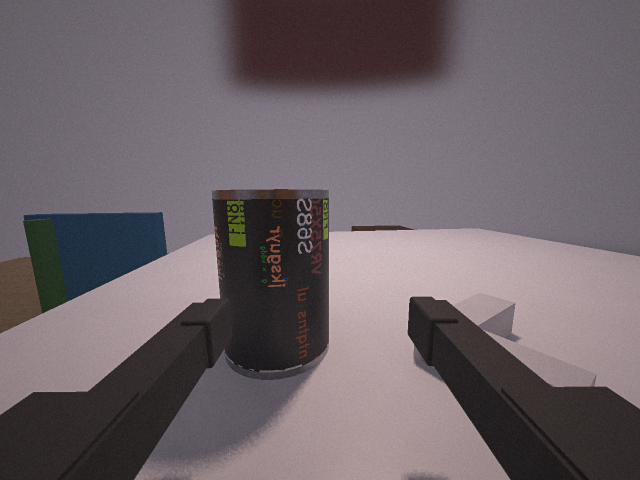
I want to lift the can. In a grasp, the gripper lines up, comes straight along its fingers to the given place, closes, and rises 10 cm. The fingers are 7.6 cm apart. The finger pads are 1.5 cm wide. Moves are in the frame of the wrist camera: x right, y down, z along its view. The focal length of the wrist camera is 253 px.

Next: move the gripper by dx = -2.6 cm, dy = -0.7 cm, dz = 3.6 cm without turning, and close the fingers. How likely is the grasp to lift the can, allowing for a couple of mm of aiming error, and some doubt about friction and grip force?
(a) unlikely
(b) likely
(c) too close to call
a

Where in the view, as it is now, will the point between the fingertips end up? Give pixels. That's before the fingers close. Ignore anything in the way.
(274, 286)

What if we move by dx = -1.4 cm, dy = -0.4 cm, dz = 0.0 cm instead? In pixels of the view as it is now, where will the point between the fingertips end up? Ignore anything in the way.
(288, 308)

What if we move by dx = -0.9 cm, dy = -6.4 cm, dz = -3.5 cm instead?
(289, 134)

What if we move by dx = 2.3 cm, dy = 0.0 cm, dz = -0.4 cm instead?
(375, 320)

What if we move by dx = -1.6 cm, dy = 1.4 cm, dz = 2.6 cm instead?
(289, 328)

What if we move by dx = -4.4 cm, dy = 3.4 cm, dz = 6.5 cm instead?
(256, 337)

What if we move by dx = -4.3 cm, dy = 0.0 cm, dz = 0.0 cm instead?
(219, 317)

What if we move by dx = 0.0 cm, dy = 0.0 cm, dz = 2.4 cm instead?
(319, 303)
